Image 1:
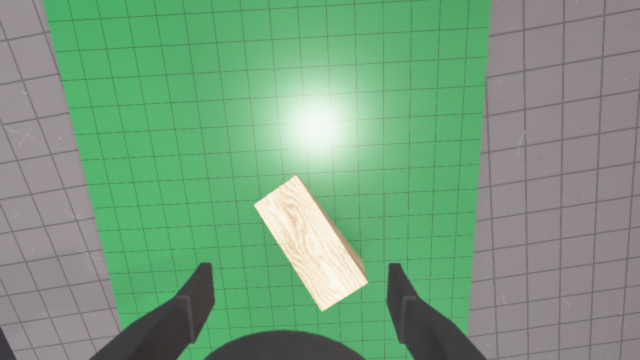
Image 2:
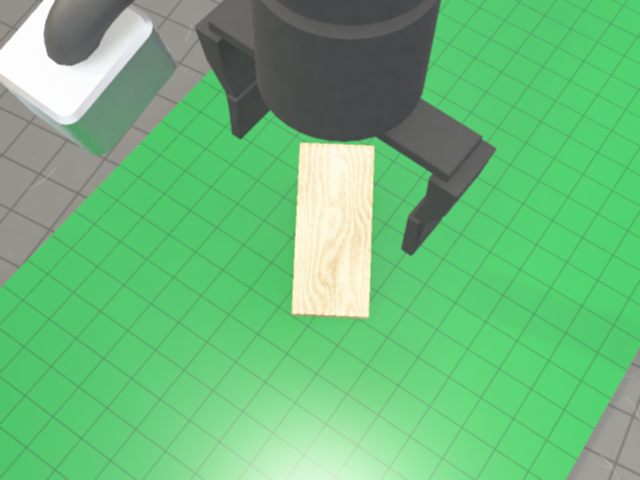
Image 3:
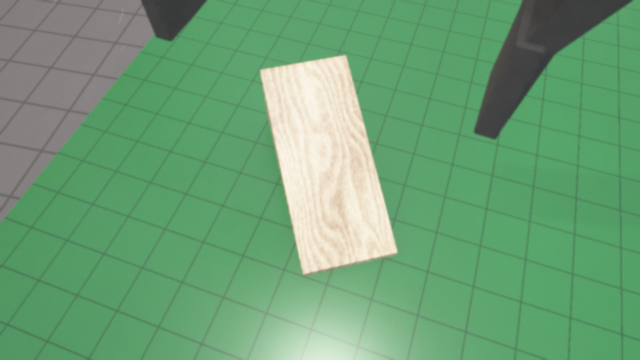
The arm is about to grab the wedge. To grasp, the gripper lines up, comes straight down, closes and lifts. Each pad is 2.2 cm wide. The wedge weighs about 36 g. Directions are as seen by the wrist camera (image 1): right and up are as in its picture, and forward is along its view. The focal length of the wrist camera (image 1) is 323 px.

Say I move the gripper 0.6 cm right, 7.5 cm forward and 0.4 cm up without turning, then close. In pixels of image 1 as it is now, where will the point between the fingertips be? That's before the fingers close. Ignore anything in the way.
[314, 246]

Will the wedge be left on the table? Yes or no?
No
